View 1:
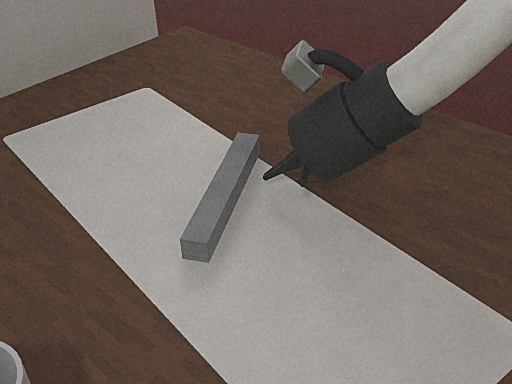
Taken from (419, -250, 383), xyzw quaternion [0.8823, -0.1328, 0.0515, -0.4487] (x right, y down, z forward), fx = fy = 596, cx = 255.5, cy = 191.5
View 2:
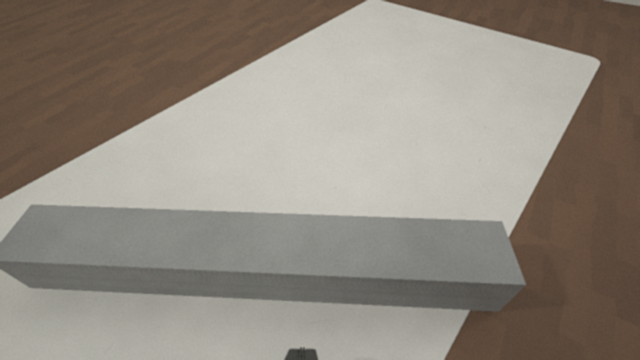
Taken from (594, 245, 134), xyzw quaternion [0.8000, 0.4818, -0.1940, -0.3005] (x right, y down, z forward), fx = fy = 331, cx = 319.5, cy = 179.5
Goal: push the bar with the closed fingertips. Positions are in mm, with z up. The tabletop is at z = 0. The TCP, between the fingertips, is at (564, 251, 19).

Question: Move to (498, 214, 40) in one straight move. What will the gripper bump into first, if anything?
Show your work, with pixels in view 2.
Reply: Path of the gripper's tip: (302, 354) to (127, 210)
Height above the table: 19 mm to 40 mm
Nothing is in the way.
Answer: Nothing
